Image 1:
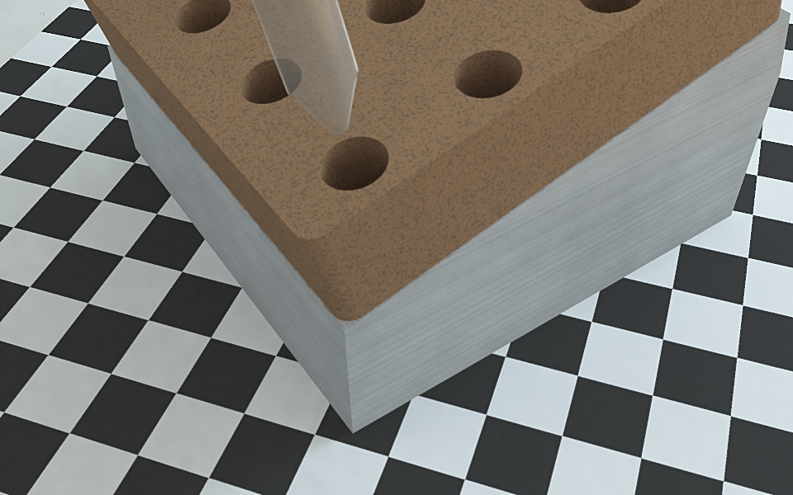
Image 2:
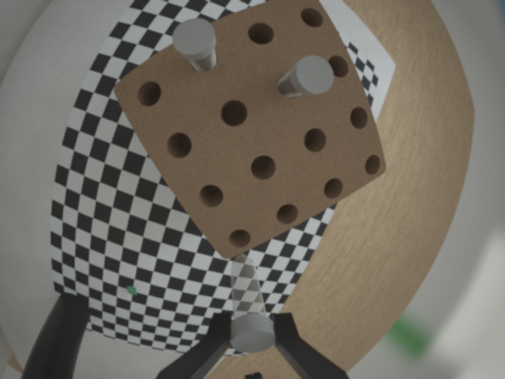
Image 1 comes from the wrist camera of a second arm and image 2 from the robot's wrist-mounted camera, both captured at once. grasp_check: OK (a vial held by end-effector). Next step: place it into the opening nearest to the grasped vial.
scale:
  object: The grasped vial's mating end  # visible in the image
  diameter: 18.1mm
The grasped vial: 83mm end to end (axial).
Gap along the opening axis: 18.1 mm
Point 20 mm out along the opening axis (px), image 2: (241, 252)
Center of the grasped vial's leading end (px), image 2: (241, 255)
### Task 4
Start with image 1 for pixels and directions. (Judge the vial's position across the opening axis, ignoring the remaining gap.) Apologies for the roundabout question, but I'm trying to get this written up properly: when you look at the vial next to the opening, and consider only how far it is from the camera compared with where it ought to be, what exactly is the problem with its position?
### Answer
It's too close to the camera
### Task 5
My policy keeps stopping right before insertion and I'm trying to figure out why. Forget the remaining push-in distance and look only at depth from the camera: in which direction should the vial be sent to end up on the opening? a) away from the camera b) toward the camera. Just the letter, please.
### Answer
a
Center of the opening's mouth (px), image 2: (239, 238)
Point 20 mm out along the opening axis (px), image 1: (335, 111)
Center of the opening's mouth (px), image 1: (354, 163)
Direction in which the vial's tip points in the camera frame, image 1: [0.22, 0.67, 0.71]
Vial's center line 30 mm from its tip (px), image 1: (305, 29)
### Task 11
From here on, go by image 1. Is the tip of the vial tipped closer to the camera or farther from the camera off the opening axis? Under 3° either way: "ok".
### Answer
Closer
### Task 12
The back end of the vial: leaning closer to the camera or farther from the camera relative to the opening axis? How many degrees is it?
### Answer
Farther, 6.4°
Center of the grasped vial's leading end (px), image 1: (339, 129)
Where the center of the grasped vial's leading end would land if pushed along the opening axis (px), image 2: (240, 243)
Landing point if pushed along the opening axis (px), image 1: (356, 175)
